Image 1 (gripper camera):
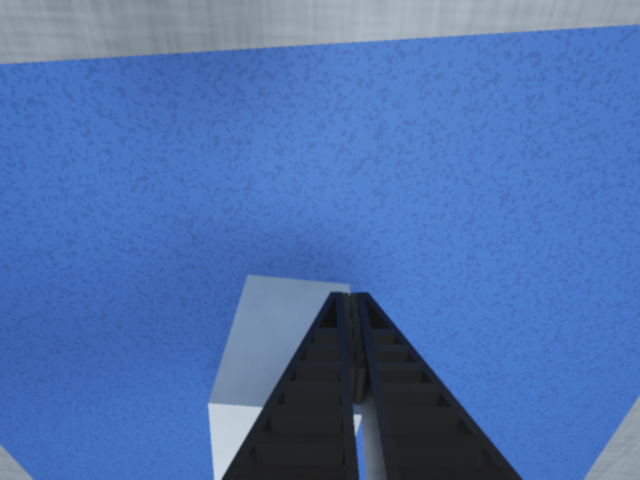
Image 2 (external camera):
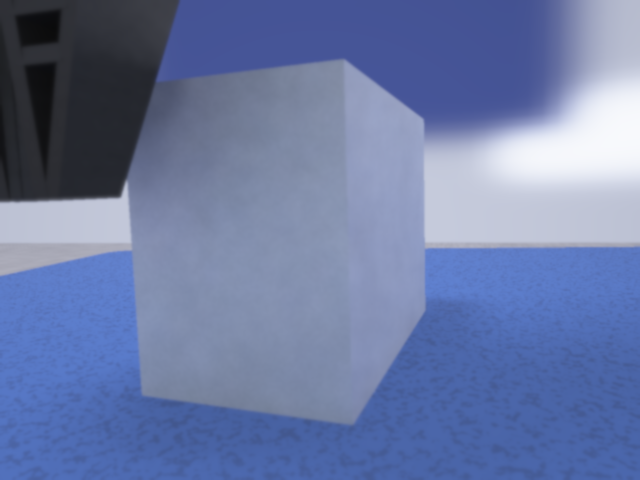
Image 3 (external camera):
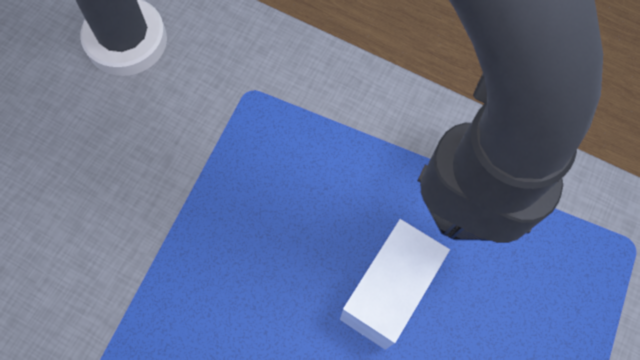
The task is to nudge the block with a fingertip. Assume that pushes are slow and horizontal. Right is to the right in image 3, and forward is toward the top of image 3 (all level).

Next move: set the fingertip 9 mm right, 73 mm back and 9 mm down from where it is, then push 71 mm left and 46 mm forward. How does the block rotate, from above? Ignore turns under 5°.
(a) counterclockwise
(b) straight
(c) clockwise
a
